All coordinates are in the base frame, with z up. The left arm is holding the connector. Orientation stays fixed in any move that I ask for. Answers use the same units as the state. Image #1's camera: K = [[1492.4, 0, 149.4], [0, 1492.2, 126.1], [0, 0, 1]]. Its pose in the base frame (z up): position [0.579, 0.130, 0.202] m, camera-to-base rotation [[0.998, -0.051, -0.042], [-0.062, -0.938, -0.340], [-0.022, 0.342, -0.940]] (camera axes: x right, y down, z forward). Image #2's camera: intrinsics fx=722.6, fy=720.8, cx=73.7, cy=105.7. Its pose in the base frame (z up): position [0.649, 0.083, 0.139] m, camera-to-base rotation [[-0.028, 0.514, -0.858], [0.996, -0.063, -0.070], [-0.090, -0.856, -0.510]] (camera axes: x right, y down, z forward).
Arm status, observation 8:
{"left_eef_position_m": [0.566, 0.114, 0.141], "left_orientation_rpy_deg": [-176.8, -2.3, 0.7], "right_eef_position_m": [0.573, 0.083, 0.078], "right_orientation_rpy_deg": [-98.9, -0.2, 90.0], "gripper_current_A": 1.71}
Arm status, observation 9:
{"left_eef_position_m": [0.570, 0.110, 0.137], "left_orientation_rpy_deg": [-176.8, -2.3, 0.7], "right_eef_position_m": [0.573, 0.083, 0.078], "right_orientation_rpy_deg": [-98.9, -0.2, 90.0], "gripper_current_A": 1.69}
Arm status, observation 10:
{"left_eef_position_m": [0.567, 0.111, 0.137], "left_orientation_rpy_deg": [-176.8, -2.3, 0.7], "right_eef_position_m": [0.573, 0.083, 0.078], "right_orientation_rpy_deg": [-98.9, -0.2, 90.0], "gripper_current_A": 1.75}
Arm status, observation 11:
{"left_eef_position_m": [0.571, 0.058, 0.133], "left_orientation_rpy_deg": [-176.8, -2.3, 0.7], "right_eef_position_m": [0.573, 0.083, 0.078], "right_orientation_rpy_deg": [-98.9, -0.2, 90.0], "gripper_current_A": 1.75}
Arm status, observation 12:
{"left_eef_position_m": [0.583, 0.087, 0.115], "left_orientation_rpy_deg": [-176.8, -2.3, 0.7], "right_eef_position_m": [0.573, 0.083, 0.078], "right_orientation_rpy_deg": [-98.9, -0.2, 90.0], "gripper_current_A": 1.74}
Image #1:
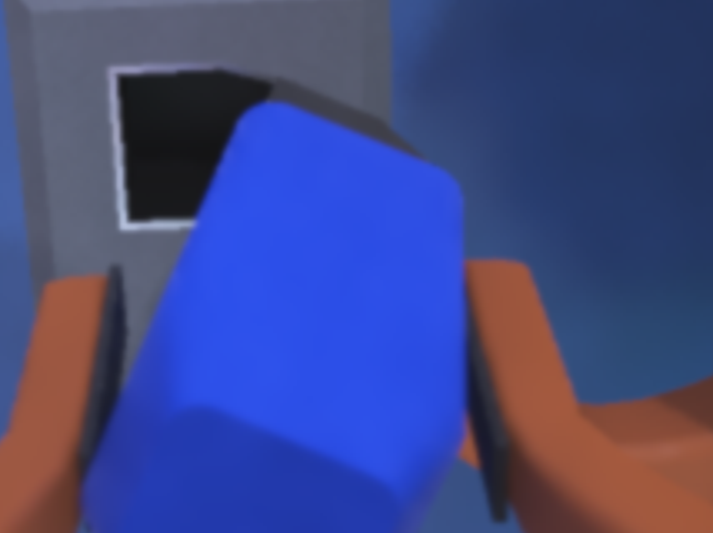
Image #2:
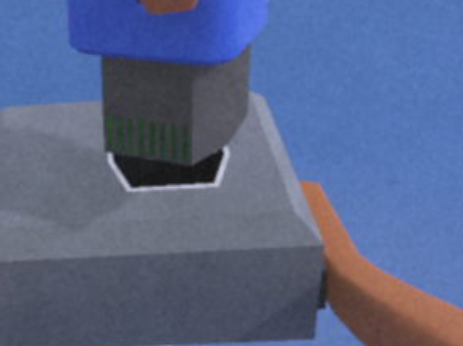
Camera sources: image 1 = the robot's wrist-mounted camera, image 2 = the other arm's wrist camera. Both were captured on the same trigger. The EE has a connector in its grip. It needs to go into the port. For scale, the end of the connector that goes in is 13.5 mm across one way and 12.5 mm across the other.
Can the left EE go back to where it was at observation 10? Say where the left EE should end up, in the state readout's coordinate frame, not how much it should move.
[0.567, 0.111, 0.137]
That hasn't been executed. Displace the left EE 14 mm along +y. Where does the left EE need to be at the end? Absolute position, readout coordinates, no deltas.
[0.583, 0.101, 0.115]
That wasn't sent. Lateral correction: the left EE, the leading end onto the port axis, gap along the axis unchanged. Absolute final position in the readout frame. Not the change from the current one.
[0.574, 0.087, 0.115]
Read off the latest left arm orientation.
[-176.8, -2.3, 0.7]
